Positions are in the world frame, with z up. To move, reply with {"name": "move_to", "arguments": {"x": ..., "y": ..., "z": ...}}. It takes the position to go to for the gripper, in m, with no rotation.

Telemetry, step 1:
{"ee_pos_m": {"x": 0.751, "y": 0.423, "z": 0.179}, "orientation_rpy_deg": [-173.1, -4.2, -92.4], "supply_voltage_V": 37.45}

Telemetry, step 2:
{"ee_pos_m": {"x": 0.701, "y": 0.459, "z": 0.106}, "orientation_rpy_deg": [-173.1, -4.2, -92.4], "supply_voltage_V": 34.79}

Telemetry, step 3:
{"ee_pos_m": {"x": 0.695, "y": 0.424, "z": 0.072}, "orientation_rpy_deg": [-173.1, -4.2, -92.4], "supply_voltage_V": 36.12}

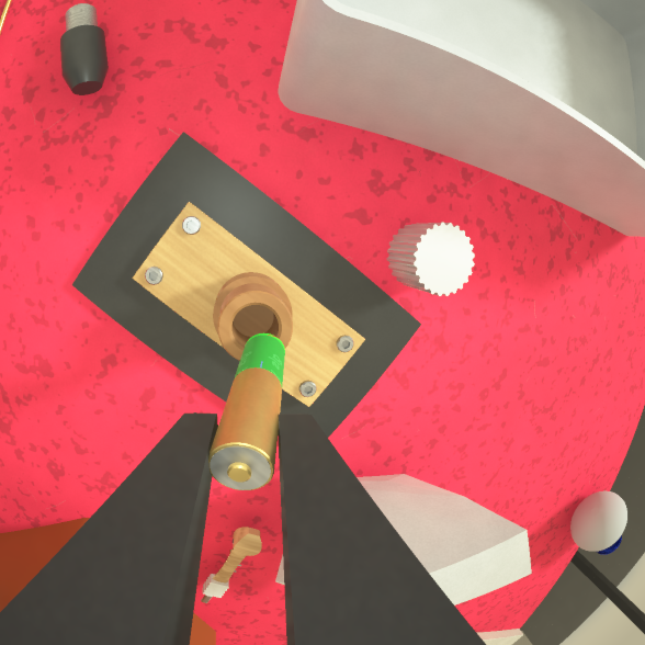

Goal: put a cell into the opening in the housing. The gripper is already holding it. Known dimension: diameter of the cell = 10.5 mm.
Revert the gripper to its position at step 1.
{"name": "move_to", "arguments": {"x": 0.751, "y": 0.423, "z": 0.179}}
